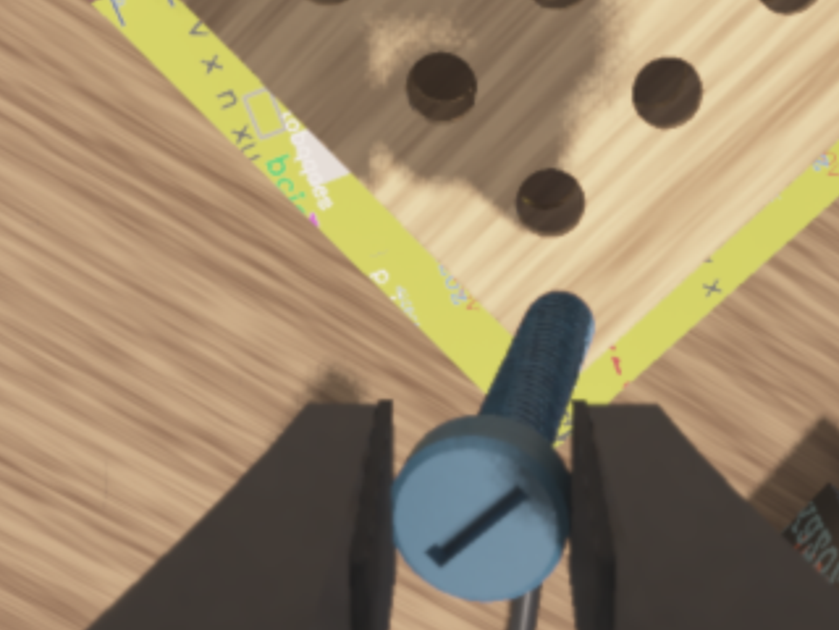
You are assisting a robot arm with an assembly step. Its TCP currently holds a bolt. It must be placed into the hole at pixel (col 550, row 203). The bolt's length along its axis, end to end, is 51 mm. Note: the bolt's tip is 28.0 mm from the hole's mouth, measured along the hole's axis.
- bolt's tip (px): (560, 322)
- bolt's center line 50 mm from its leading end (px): (477, 520)
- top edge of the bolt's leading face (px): (560, 289)
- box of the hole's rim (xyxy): [515, 168, 585, 237]
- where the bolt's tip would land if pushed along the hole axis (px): (550, 262)
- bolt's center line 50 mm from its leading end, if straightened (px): (587, 488)
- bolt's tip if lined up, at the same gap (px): (560, 255)
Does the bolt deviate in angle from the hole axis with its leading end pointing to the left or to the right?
right
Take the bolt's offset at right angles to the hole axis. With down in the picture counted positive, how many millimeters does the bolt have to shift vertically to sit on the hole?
-7 mm
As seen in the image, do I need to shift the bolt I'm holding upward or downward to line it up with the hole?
upward
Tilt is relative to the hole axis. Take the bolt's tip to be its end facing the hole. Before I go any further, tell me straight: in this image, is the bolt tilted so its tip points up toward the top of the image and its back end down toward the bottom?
Yes
